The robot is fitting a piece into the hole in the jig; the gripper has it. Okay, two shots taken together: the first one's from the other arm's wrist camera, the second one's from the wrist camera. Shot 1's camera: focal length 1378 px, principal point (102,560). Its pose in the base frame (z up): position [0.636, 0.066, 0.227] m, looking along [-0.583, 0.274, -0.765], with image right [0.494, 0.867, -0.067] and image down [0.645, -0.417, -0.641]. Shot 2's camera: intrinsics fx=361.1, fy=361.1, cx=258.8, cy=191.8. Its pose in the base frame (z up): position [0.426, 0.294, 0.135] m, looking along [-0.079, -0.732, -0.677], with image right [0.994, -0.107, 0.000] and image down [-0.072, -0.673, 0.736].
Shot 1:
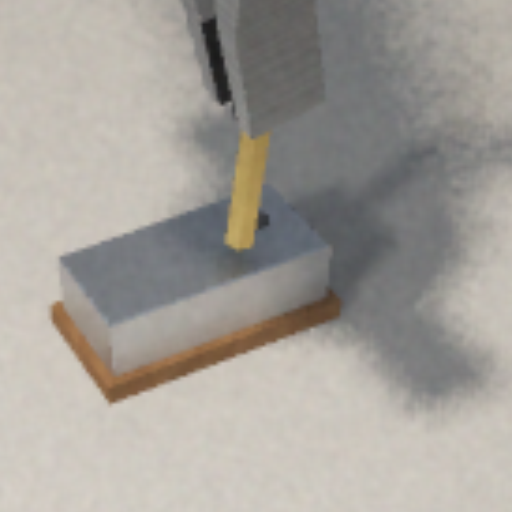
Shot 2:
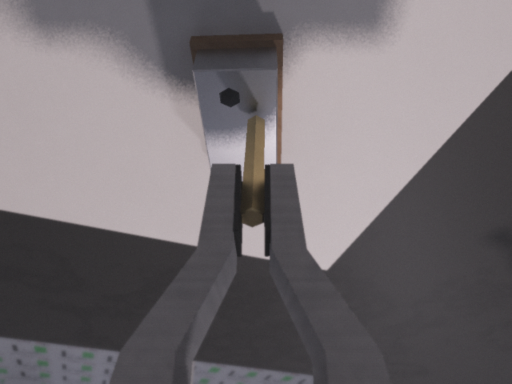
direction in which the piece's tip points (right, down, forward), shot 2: [0.01, -0.63, 0.77]
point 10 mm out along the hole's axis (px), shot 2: (228,114)

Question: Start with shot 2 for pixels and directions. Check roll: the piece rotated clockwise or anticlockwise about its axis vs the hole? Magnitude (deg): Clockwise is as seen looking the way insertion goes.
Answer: clockwise, 2 degrees
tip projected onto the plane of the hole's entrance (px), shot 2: (256,118)

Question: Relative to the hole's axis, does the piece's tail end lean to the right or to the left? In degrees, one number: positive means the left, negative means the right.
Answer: 1
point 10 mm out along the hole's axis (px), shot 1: (254,185)
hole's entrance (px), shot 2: (229,97)

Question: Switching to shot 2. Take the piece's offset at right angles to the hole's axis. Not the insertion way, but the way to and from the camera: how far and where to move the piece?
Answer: 8.2 mm closer to the camera

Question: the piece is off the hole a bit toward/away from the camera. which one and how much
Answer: away, 8.2 mm
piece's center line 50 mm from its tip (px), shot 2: (252,214)
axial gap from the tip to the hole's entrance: 3.1 mm
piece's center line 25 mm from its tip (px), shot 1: (253,145)
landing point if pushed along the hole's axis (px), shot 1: (238,253)
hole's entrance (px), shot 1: (254,220)

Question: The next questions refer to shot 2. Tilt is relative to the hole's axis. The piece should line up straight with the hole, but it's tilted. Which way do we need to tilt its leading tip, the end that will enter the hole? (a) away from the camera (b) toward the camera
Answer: b

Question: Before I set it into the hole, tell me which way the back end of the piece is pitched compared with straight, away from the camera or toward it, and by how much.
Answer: Toward the camera by 8°
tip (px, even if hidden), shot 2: (256,123)
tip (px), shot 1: (239,242)
